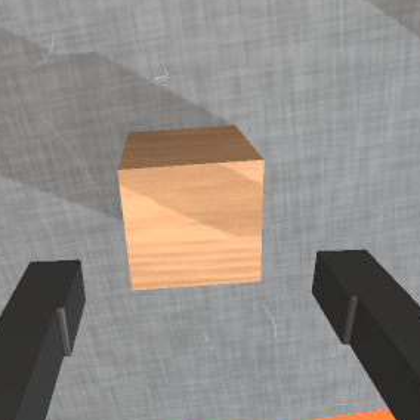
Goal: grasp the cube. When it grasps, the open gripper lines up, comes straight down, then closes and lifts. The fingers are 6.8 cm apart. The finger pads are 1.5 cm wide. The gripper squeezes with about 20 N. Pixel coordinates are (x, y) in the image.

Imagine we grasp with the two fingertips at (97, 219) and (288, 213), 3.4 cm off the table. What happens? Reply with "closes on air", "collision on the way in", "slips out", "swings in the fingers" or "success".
success
